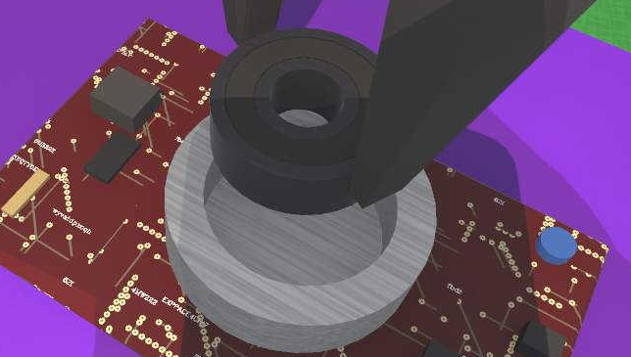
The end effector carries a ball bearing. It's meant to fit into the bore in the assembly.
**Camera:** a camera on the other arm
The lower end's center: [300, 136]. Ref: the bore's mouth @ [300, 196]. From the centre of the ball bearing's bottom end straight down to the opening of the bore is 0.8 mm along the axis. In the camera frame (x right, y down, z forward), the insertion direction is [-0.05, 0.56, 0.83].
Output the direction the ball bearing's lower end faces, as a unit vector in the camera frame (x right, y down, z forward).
[-0.01, 0.56, 0.83]
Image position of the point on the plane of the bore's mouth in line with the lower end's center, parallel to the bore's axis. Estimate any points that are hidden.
[299, 139]
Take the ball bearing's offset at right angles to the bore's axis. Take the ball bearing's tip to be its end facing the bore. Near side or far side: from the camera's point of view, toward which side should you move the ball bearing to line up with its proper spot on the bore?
Near side
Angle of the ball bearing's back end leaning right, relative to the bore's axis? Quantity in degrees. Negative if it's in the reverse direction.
-2
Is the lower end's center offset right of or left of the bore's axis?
Left
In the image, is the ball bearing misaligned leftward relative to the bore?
Yes
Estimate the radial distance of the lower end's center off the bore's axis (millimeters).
12
